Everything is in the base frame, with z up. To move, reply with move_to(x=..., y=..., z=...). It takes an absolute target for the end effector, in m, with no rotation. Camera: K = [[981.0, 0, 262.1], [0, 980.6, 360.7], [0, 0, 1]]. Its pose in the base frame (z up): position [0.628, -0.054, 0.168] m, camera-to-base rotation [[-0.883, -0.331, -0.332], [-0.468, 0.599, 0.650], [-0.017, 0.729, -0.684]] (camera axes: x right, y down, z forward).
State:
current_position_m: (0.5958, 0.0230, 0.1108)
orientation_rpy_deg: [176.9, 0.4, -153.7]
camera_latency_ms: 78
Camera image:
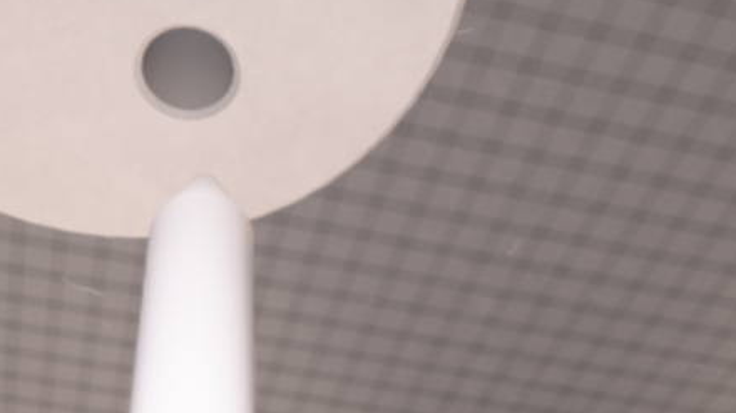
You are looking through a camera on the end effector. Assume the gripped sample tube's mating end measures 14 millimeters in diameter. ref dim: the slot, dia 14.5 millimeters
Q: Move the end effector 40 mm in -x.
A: move_to(x=0.5558, y=0.0230, z=0.1108)
